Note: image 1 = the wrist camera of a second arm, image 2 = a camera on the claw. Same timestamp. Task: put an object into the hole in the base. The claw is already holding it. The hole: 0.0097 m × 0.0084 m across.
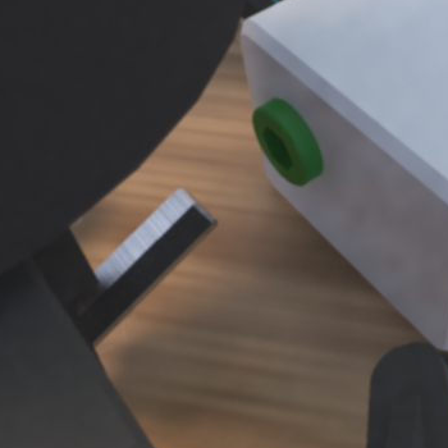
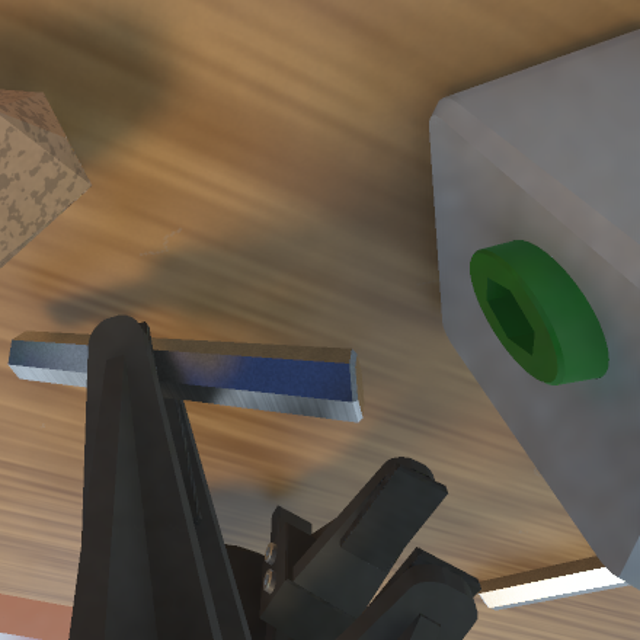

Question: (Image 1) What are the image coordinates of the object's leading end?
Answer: (200, 205)

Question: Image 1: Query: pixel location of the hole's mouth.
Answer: (277, 149)

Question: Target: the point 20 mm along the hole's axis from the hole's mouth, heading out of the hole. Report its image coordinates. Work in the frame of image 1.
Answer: (183, 206)

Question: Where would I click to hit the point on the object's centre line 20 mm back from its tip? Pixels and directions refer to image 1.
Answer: (112, 292)

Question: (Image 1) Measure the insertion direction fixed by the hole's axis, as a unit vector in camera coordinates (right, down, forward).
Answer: [0.76, -0.53, 0.37]

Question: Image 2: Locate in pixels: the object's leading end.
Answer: (359, 385)

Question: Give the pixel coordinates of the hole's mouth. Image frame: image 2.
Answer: (508, 315)

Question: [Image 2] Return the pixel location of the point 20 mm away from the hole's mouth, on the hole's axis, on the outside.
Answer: (333, 353)

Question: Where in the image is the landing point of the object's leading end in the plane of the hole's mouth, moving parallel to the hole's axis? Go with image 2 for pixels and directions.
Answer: (523, 352)

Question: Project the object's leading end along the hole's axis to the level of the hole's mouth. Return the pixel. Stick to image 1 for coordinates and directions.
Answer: (288, 150)

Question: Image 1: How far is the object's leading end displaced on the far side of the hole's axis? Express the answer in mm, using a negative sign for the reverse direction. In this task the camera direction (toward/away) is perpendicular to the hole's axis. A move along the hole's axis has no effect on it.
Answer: -4.6

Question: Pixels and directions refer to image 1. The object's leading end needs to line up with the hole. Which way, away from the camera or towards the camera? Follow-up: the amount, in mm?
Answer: Away, 4.6 mm

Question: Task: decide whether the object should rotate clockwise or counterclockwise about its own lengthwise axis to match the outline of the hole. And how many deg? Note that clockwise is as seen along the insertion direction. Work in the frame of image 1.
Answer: Clockwise, 5 degrees

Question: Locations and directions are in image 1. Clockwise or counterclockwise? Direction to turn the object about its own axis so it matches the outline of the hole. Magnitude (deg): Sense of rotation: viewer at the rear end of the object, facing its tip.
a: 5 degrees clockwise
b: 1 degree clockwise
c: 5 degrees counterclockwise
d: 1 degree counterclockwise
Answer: a

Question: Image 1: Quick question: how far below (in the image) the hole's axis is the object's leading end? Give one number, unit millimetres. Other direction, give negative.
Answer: 1.3

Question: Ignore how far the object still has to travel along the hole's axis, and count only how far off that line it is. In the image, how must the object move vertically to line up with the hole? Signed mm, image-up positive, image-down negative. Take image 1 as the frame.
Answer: +1.3 mm

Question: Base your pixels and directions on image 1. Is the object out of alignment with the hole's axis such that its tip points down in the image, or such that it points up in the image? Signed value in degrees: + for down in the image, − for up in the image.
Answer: -13

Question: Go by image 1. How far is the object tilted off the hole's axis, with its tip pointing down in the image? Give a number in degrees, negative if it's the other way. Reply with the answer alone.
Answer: -13

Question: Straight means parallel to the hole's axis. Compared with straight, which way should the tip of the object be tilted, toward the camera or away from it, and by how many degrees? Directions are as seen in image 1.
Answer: Away from the camera, 15°

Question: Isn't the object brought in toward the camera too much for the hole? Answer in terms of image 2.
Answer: No

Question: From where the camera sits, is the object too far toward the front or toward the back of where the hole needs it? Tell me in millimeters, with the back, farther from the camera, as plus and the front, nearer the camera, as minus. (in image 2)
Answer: +2.0 mm
